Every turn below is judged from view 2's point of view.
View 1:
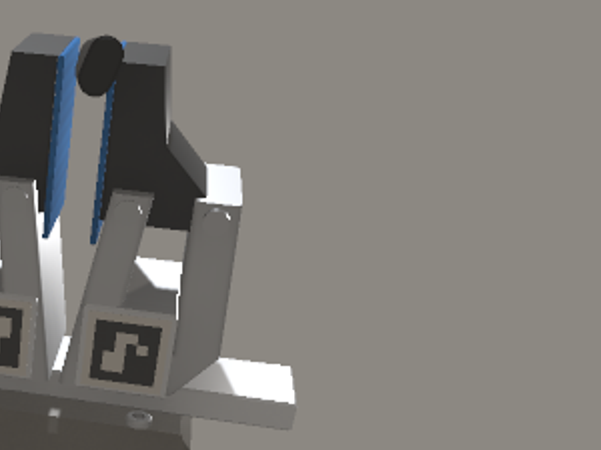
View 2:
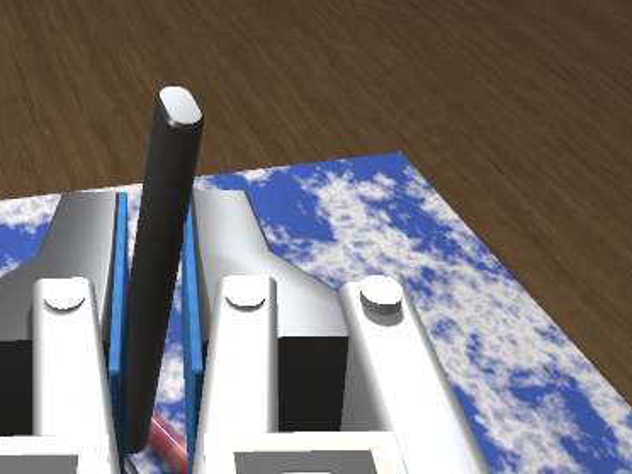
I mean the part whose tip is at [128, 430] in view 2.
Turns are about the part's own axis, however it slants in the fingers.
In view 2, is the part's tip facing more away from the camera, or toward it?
Away

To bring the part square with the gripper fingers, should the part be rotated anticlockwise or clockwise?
Clockwise
